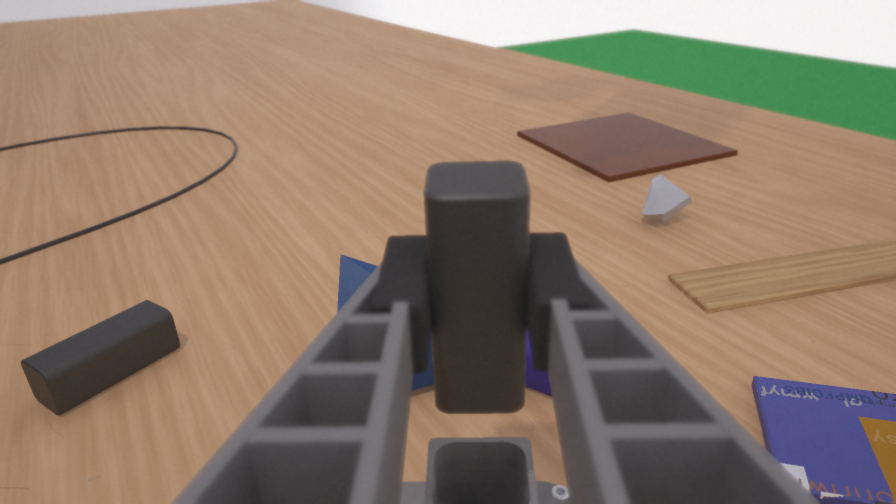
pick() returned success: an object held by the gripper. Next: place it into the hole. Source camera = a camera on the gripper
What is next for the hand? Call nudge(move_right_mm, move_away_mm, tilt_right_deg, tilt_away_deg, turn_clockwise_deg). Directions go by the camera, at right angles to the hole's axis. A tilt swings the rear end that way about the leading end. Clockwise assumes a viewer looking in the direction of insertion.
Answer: nudge(0.0, 0.0, 0, 0, 0)
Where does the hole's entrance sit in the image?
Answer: [480, 476]
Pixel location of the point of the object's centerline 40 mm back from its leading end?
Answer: [476, 190]
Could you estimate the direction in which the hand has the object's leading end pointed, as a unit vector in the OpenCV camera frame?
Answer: [0.03, 0.89, 0.46]
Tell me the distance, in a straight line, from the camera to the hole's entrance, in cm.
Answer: 14.1 cm
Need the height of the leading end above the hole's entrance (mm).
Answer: 23.7 mm
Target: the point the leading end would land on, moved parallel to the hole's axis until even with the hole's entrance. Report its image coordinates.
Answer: [480, 476]
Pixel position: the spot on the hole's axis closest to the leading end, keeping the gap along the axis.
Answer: [479, 385]
